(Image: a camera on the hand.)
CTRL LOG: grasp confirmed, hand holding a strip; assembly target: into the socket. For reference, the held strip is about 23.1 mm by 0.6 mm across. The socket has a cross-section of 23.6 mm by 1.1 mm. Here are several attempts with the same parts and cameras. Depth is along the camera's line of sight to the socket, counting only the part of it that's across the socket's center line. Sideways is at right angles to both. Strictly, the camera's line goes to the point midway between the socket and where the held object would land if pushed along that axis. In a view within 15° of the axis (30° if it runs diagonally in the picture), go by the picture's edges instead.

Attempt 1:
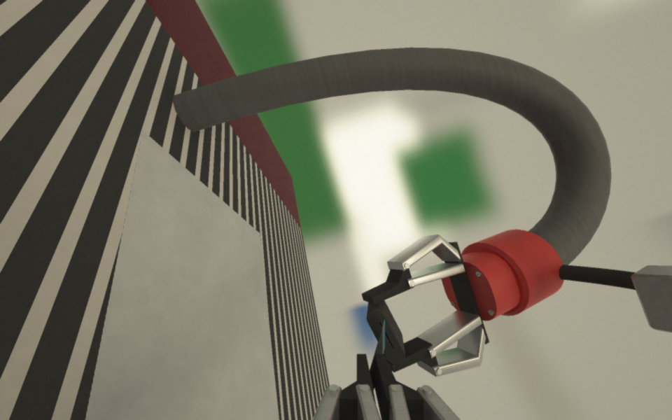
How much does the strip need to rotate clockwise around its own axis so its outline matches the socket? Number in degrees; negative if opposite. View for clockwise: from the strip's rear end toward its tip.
-28

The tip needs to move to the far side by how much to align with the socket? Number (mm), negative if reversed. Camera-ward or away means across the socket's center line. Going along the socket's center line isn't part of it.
3.2

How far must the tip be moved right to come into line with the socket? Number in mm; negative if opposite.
1.3

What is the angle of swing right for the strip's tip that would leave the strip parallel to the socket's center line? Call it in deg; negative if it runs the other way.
-11

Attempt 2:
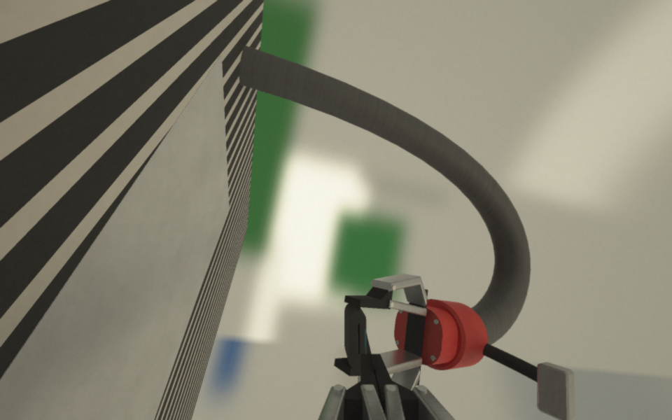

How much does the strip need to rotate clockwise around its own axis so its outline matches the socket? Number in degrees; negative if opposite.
0

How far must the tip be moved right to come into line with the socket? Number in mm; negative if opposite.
-2.9

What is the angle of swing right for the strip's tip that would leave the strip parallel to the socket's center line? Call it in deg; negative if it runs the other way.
-6

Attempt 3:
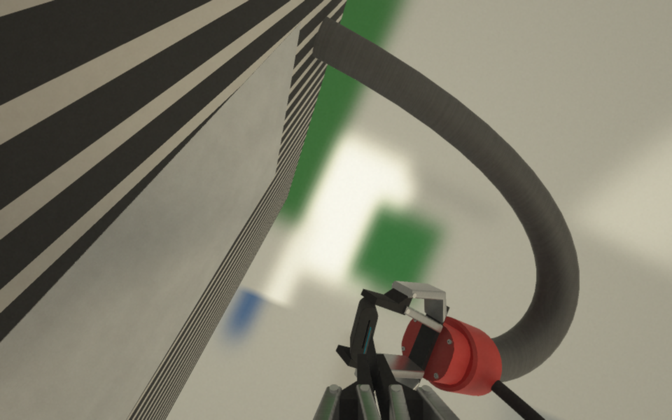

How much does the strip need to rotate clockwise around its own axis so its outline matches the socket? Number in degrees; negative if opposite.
0

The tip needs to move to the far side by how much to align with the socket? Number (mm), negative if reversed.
-0.2

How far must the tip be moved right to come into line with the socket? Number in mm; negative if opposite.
0.1

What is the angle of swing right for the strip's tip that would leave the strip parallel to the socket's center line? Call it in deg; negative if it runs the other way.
0

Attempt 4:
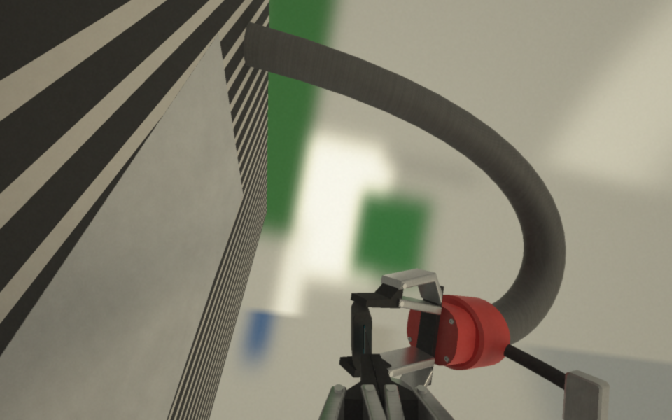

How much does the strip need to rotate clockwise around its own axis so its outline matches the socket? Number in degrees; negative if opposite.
0

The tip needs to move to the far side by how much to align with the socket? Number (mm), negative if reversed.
0.0

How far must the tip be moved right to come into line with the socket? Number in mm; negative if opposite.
0.0

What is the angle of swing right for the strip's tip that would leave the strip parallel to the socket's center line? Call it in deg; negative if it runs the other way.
0

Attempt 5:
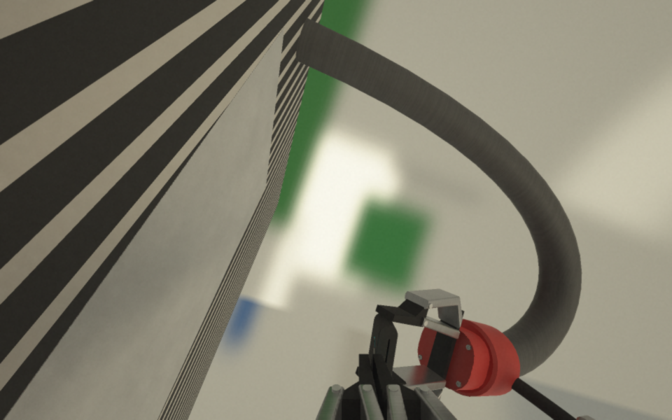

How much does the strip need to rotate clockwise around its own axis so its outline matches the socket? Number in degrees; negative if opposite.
7

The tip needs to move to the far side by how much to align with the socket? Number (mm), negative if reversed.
5.4

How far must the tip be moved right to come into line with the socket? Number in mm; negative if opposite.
9.0

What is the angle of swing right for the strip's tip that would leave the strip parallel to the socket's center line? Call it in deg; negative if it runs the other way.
-5

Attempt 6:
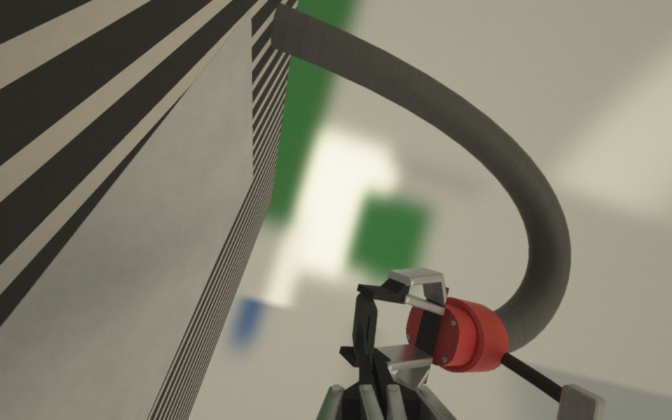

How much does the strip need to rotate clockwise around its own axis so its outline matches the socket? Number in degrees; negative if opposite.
12

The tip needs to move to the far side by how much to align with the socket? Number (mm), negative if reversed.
-6.3

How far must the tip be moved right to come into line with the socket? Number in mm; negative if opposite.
3.5

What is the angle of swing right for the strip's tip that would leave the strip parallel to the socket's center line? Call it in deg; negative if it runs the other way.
-1
